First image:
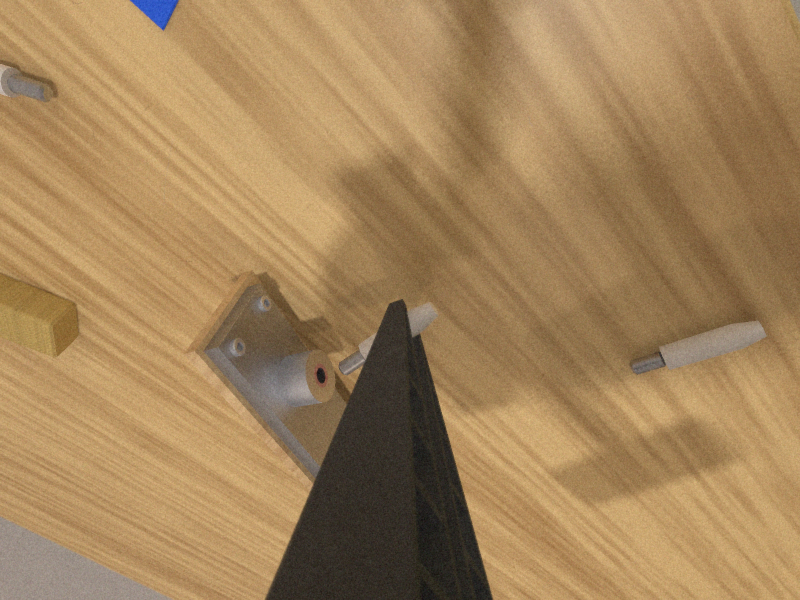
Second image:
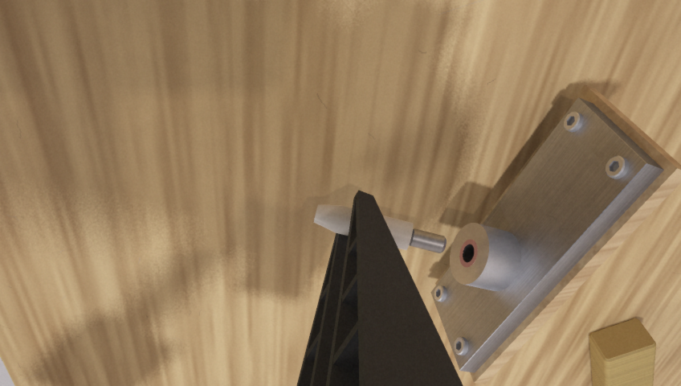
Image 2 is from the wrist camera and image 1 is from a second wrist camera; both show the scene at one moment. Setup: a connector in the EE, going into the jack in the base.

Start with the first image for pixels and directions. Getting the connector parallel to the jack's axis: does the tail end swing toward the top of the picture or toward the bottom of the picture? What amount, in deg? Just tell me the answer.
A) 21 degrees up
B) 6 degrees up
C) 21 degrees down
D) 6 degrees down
C
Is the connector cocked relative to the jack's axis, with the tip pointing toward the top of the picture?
no
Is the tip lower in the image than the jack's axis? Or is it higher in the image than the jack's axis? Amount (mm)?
higher, 0.6 mm
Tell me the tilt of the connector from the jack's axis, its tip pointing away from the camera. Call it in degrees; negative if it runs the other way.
-5
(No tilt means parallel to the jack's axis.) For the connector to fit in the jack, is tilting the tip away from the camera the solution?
Yes
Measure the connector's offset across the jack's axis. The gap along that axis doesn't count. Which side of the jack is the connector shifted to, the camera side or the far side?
The far side, 0.8 mm.
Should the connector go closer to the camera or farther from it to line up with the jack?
Closer
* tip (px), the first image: [342, 369]
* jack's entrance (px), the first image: [321, 375]
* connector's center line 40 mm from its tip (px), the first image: [433, 308]
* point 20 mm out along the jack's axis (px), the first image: [369, 366]
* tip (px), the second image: [444, 245]
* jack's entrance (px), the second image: [468, 253]
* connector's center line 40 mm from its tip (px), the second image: [316, 213]
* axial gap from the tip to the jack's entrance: 8.6 mm
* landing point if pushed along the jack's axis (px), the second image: [467, 250]
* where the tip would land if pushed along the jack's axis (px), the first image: [321, 373]
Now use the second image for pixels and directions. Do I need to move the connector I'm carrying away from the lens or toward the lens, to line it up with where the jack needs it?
I need to move it toward the lens.
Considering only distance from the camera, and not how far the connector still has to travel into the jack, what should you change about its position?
Move it closer to the camera
